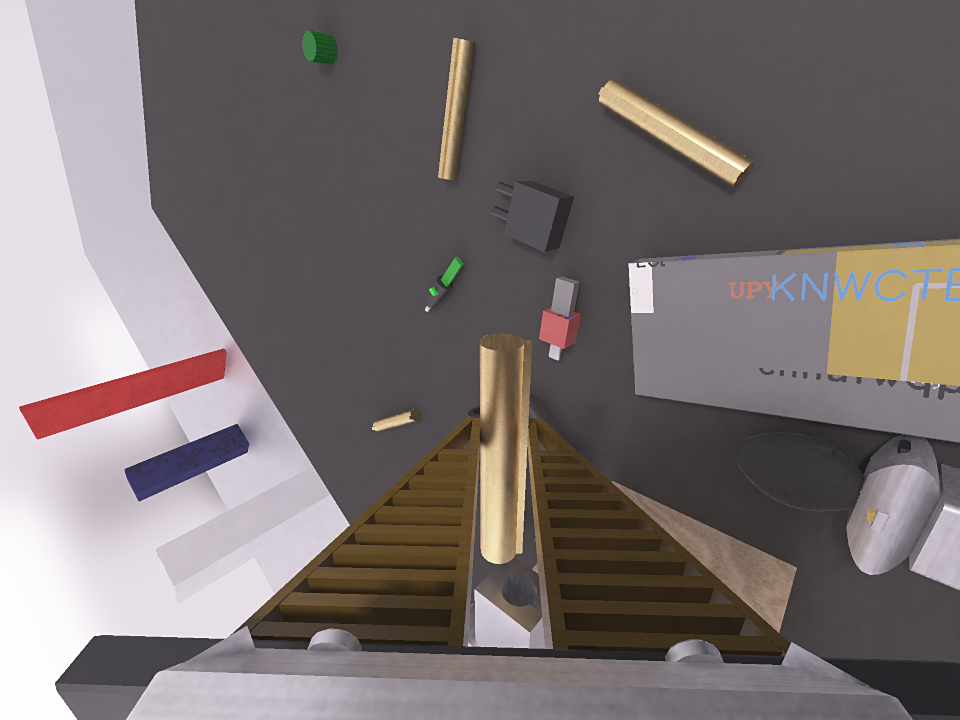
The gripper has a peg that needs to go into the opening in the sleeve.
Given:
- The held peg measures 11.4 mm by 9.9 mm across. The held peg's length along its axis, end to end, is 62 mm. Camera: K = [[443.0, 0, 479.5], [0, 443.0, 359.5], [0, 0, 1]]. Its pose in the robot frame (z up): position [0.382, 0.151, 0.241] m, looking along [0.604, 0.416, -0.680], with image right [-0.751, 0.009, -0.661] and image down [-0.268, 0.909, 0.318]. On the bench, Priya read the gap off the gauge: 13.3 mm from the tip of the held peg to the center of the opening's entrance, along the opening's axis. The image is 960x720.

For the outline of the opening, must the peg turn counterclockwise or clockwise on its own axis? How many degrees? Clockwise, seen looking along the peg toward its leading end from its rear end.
Clockwise, 39°

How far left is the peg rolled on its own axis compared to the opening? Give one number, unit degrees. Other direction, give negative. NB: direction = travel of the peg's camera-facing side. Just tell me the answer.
-39
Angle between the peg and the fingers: 91°

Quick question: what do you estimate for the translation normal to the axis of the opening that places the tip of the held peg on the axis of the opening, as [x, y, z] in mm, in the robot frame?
[-6.1, 0.0, -2.0]

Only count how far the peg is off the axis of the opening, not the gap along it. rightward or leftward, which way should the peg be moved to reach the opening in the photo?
rightward
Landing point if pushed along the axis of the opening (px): x=497, y=582
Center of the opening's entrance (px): x=518, y=590
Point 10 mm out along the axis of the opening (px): x=519, y=564
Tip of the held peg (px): x=498, y=549
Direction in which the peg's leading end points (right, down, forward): [0.01, 0.91, 0.42]

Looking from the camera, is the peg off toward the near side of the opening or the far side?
Far side

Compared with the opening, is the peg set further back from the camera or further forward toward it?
Further back

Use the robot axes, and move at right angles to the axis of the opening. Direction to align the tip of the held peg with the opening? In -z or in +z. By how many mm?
-z, 2.0 mm
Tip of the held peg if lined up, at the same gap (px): x=520, y=556

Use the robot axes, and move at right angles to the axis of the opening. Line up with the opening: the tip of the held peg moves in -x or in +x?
-x
